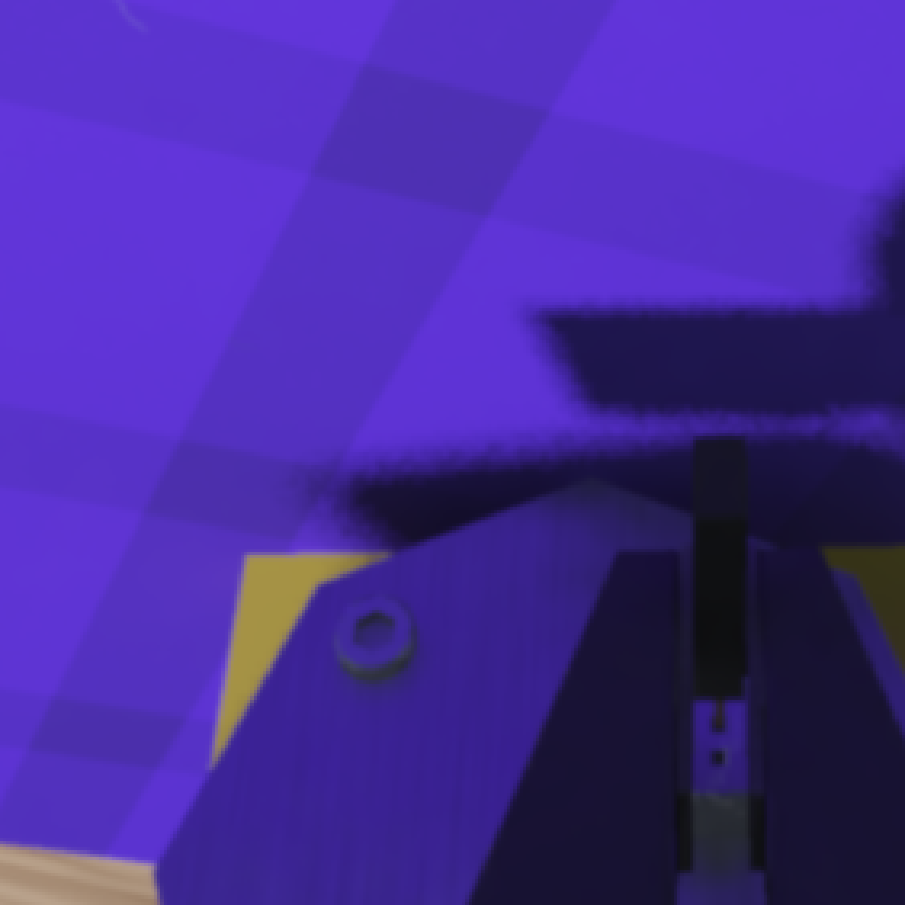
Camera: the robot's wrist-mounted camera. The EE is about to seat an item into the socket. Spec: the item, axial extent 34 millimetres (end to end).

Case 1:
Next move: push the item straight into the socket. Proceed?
Yes. It's lined up and straight, so slide it straight in.
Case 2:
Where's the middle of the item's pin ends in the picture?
(719, 705)
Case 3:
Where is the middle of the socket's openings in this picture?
(719, 740)
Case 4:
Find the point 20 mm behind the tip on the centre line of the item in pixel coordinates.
(719, 581)
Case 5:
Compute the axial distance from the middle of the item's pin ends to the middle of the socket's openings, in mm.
6.5
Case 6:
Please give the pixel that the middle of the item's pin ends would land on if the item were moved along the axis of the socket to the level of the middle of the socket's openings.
(719, 741)
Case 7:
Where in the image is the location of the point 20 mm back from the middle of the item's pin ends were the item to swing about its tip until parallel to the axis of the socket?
(718, 581)
